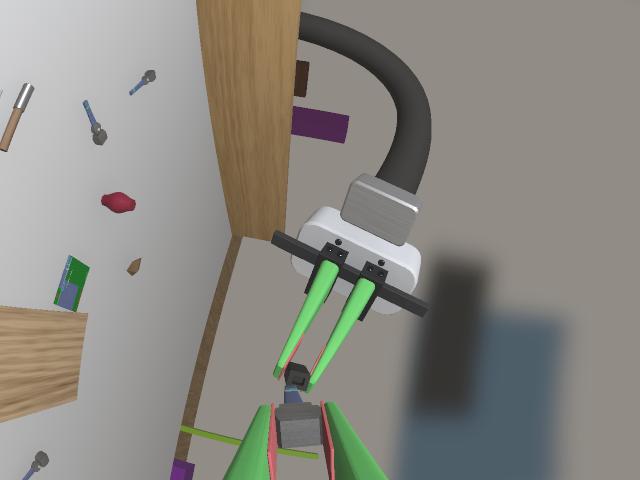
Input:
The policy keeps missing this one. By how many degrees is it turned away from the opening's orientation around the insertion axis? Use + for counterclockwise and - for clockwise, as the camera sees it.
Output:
19.3°

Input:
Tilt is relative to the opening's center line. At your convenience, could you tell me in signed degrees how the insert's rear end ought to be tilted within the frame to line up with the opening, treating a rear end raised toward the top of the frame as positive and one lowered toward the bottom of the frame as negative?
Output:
-2.0°

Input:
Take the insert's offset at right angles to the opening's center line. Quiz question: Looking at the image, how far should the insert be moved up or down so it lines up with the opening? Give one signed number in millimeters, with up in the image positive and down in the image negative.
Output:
+1 mm

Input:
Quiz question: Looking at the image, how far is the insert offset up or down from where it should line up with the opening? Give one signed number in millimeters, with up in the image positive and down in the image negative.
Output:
-1 mm

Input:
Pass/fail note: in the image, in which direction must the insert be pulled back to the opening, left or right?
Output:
Right

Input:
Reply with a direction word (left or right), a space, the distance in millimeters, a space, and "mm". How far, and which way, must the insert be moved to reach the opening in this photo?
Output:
right 4 mm

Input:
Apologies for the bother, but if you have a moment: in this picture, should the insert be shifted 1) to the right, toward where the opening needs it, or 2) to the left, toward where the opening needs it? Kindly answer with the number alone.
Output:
1
